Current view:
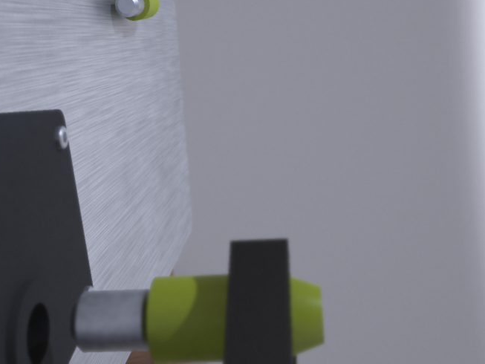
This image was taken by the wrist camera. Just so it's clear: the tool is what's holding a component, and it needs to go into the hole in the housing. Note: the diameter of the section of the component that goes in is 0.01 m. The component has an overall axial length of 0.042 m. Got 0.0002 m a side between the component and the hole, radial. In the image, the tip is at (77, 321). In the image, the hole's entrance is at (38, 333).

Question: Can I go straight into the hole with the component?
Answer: No. Move the component 2 mm toward the bottom of the picture and 2 mm further from the camera. Then push it straight in.
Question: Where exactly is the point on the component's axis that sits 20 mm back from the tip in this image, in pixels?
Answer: (191, 318)
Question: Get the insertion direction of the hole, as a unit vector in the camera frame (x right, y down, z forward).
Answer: [-0.99, 0.06, 0.10]
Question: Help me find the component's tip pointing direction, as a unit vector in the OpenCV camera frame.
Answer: [-0.99, 0.06, 0.11]
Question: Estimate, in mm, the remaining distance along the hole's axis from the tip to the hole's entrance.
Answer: 8 mm
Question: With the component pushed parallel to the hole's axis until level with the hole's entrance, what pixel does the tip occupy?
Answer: (33, 322)
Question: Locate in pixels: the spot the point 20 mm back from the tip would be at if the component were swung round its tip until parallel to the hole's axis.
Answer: (191, 318)
